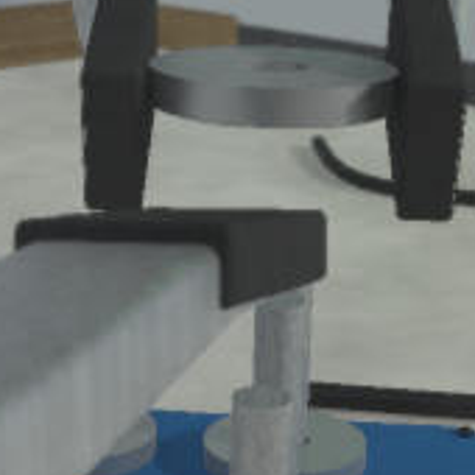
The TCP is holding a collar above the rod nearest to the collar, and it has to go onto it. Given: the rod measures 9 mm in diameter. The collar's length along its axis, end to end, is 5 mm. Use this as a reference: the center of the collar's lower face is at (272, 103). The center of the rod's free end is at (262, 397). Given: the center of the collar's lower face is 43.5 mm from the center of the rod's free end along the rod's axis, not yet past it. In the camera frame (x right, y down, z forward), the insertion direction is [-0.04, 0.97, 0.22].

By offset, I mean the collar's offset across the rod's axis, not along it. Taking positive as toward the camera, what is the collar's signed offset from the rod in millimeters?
-2.1 mm
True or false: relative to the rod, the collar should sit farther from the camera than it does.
False
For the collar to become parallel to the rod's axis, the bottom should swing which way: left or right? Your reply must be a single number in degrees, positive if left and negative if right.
0
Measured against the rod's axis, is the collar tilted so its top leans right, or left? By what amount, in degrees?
0 deg
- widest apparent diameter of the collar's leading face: 248 px
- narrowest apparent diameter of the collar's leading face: 48 px
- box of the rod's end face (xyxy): [231, 385, 292, 408]
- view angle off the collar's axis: 79 deg
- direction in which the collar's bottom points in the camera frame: [-0.04, 0.97, 0.22]
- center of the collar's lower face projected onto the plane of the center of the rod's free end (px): (261, 391)
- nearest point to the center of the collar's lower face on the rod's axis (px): (272, 106)
